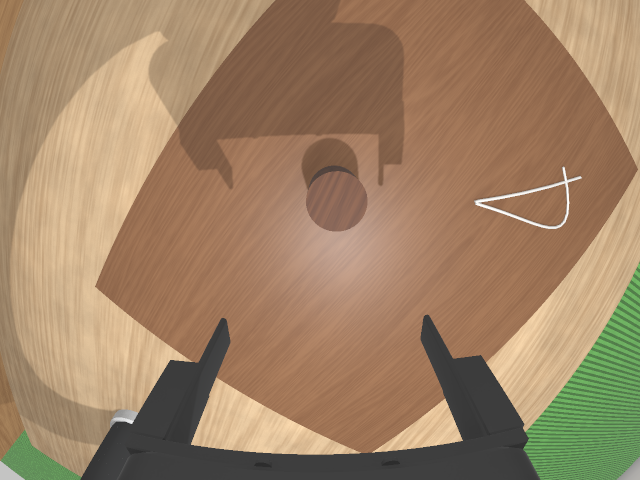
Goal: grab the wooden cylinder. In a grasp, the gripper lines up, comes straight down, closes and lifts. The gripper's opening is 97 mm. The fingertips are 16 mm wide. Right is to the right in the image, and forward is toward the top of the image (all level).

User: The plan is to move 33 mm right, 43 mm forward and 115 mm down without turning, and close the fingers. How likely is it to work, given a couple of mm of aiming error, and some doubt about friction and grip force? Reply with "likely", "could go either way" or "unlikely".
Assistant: likely

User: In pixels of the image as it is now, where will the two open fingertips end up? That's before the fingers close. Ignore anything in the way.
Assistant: (304, 201) and (425, 200)

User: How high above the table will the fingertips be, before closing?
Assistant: 33 mm

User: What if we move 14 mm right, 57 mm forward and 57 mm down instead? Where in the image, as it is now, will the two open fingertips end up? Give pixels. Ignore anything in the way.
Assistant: (267, 197) and (426, 196)

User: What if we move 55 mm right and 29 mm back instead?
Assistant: (336, 376) and (499, 361)

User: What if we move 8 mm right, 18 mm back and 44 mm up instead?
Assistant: (229, 420) and (456, 413)

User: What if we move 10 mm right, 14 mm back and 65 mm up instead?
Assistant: (221, 454) and (479, 442)

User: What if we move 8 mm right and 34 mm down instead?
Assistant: (255, 299) and (418, 296)

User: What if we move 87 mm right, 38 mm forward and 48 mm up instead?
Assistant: (446, 313) and (629, 289)

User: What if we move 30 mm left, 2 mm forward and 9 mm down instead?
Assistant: (182, 314) and (361, 316)
